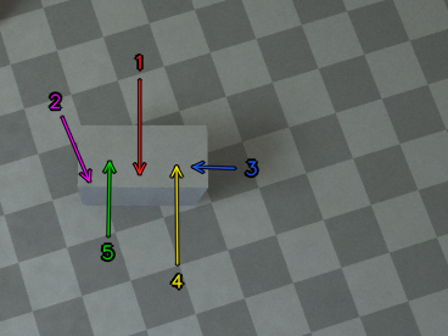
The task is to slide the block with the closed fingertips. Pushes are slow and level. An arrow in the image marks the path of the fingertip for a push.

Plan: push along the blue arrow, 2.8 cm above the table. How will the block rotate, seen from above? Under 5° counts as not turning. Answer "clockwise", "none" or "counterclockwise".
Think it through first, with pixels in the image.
The push goes from (234, 168) to (193, 166).
In the image, it goes mostly left.
The center of mass is at (140, 168). Projected to the push's height, it's at (141, 164).
The push's line passes through the center of mass.
Pushing left, through the center of mass, slides it with almost no turn.
Answer: none
